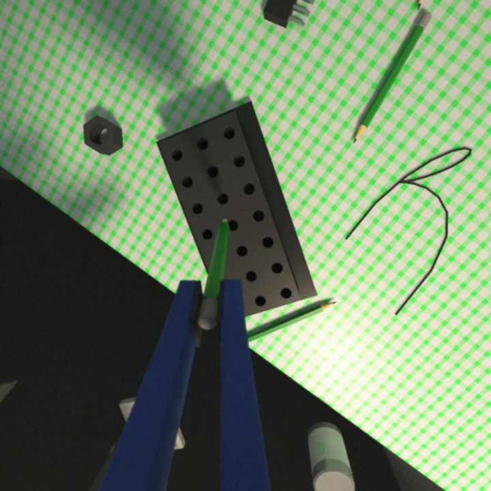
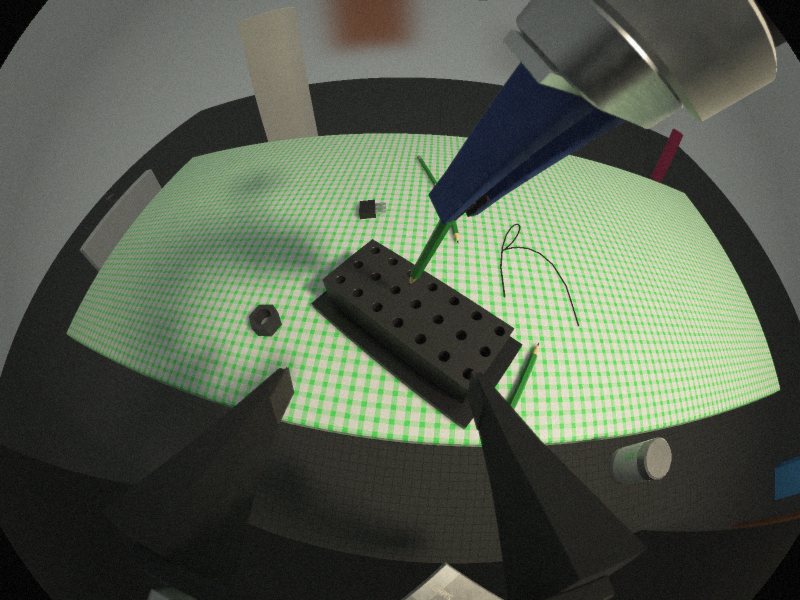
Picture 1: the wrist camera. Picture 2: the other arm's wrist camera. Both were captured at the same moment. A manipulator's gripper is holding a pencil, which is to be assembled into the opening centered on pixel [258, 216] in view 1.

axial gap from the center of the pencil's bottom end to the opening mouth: 26 mm
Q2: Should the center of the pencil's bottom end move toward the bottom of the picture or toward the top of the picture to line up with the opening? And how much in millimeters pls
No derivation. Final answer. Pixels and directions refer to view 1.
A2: up, 1 mm
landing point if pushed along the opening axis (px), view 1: [230, 216]
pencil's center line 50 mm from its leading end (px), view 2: [423, 259]
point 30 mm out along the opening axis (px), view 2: [434, 269]
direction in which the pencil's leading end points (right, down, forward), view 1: [-0.02, -0.43, 0.90]
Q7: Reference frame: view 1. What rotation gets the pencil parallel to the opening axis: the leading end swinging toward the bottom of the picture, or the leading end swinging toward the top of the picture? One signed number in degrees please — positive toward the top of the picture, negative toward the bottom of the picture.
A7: -16.4
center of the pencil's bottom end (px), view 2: [409, 284]
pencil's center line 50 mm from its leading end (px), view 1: [221, 240]
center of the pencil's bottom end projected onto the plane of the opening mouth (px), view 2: [409, 298]
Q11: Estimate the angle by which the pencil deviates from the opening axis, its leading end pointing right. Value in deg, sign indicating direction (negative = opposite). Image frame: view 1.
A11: -7.3
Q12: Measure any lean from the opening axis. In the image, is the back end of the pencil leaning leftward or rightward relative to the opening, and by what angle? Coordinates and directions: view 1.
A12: Rightward, 7.3°
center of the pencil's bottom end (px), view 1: [225, 218]
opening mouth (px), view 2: [432, 286]
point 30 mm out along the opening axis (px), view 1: [256, 218]
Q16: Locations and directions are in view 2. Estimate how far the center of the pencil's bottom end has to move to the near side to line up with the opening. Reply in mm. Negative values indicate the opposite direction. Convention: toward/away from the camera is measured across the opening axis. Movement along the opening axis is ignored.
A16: -18
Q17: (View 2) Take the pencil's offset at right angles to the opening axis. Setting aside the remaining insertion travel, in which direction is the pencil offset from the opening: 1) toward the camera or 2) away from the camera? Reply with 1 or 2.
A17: 1
